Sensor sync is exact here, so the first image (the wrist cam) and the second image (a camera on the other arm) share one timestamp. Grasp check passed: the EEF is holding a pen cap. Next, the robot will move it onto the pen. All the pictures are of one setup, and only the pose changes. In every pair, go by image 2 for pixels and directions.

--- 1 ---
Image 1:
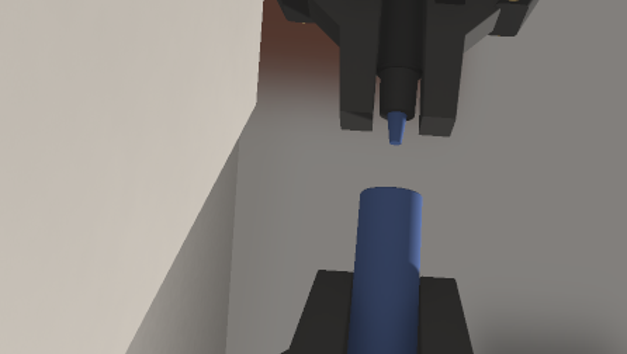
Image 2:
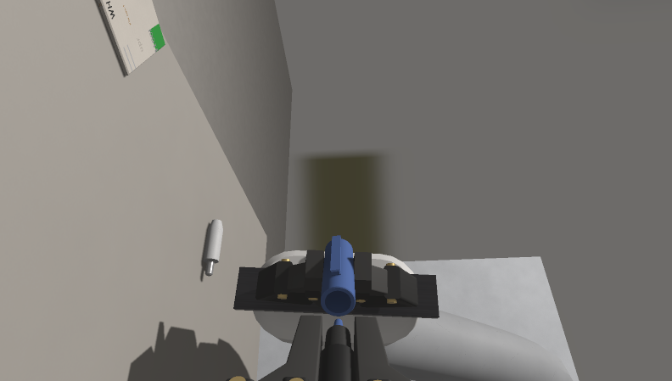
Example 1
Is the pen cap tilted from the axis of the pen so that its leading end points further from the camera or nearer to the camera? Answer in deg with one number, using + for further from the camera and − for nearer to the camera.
0
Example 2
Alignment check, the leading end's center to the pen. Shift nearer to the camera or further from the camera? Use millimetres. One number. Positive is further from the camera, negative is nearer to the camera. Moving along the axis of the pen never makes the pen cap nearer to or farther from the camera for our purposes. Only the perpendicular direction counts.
-0.2
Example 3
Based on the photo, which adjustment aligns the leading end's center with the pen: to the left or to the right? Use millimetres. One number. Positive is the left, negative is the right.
-0.3
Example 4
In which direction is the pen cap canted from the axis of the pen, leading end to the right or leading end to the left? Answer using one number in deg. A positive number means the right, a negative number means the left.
0
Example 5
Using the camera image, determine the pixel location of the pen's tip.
(338,321)

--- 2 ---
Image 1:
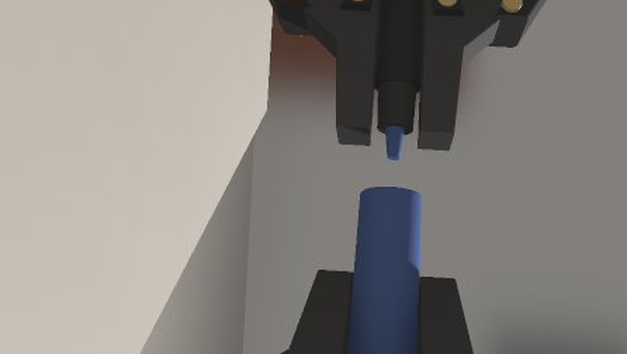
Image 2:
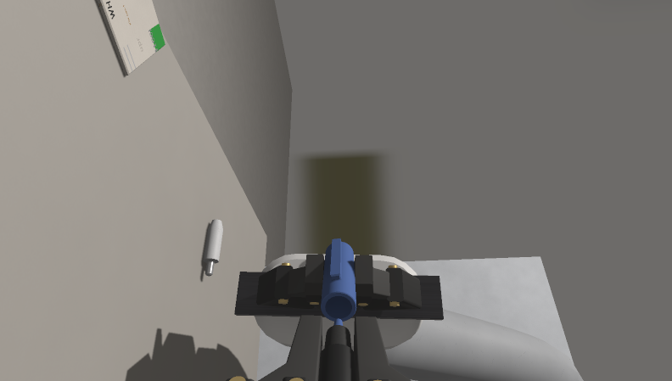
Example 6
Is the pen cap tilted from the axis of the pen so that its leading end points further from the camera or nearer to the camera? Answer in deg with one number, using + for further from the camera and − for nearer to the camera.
0
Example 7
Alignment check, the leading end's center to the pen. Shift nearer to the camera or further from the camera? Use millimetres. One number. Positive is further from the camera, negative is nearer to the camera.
0.0
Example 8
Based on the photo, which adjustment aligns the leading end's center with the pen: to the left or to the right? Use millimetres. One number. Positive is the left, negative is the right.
0.0
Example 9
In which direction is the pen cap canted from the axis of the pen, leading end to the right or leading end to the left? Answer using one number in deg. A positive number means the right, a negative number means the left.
0
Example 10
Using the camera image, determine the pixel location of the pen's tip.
(338,321)

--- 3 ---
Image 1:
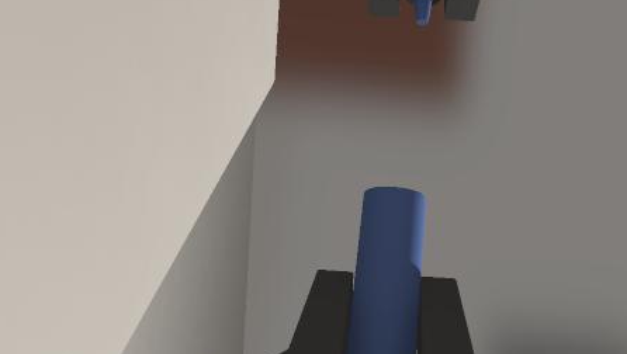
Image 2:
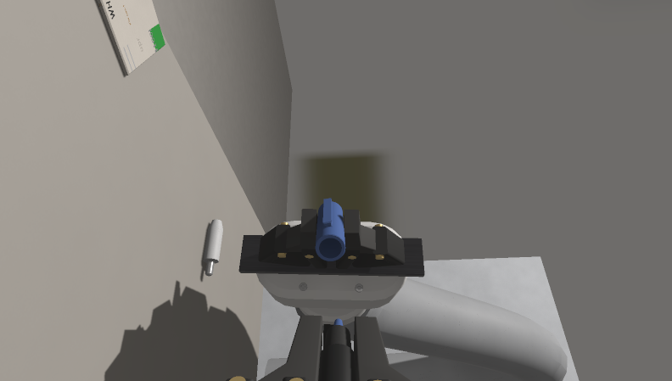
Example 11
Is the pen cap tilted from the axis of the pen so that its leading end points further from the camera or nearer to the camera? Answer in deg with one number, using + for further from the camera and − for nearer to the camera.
0
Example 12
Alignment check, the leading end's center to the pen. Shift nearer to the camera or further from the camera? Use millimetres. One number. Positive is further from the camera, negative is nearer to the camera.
+8.1
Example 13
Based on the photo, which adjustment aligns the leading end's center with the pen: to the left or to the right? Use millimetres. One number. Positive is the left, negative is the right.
-4.2
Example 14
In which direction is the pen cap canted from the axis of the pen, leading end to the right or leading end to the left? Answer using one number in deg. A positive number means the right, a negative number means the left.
+2
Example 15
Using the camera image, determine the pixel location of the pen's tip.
(338,321)

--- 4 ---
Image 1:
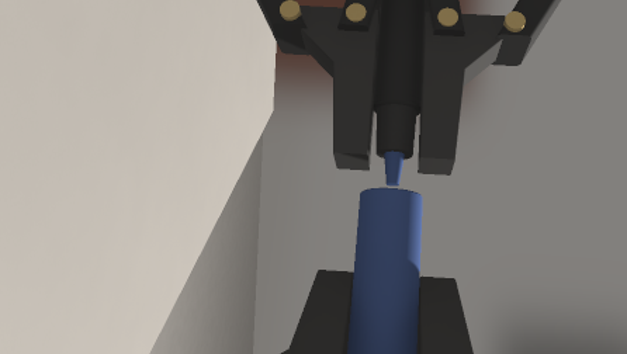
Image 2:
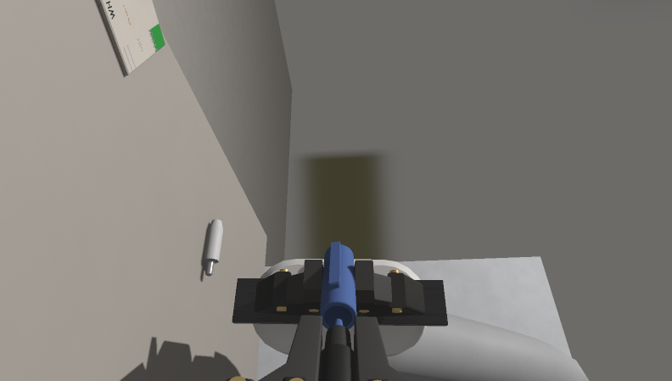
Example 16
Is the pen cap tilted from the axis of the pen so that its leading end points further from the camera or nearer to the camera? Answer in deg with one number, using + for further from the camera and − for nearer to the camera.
+2
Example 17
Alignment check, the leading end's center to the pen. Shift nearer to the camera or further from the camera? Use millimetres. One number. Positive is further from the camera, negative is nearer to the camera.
+0.3
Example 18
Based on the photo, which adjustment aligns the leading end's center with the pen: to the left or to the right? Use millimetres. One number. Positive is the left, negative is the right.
-0.1
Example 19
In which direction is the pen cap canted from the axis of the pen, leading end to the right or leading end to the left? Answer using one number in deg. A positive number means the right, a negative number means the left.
0
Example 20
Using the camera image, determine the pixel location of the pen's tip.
(338,321)
